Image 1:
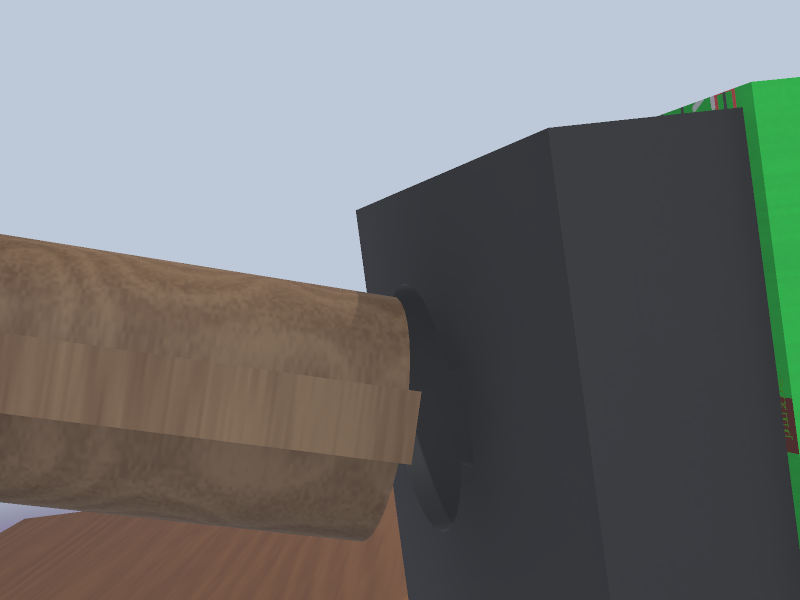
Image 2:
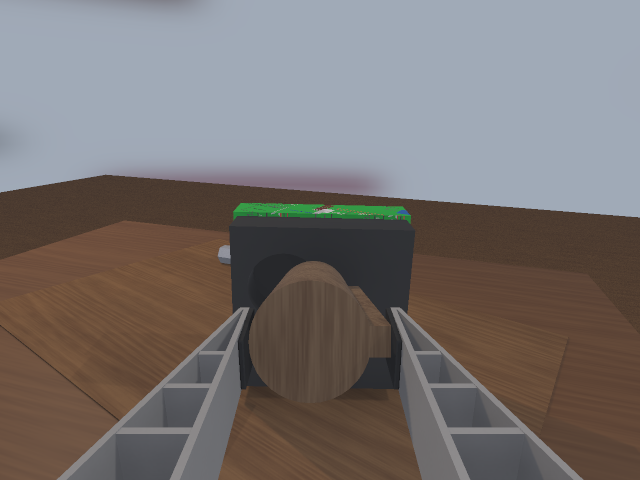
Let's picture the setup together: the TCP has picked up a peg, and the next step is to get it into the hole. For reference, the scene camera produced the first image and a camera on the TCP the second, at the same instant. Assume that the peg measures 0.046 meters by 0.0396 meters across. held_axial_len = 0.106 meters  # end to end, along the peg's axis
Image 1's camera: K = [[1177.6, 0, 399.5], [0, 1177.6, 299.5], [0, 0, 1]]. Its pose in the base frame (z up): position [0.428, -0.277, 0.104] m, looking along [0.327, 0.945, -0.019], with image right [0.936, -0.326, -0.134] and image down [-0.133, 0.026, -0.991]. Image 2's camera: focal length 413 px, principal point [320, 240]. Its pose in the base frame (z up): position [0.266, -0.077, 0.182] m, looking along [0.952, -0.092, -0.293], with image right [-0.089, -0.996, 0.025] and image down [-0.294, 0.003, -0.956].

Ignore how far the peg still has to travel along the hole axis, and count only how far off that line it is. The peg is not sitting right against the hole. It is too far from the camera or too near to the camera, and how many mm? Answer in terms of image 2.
Too near to the camera, by 3 mm.
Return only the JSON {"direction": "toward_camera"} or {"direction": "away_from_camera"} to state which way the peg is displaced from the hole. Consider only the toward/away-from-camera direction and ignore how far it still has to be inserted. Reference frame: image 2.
{"direction": "toward_camera"}
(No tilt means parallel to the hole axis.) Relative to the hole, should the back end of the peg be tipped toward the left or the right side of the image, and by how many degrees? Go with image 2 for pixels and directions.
Toward the right side, 1.7 degrees
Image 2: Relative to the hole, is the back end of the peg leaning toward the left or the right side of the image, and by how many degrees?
Toward the left side, 1.7 degrees
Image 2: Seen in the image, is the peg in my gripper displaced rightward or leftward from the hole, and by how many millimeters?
Rightward, 18 mm
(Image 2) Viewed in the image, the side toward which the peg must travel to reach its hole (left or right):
Left
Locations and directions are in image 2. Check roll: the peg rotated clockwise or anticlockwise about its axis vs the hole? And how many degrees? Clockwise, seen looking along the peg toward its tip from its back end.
1.4° anticlockwise
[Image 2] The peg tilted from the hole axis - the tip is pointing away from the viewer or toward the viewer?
Away
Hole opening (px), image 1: [421, 407]
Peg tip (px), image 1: [374, 417]
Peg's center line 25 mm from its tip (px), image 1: [221, 396]
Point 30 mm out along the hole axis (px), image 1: [255, 434]
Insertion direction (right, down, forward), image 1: [0.96, -0.13, 0.24]
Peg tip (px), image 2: [313, 295]
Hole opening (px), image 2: [284, 288]
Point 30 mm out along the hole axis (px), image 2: [279, 310]
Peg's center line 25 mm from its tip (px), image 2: [312, 302]
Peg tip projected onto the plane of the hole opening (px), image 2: [313, 286]
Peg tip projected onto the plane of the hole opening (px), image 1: [447, 405]
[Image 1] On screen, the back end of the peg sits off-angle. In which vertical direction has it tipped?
Up
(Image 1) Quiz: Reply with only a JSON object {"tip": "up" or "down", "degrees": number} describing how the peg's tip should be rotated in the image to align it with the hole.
{"tip": "up", "degrees": 16.4}
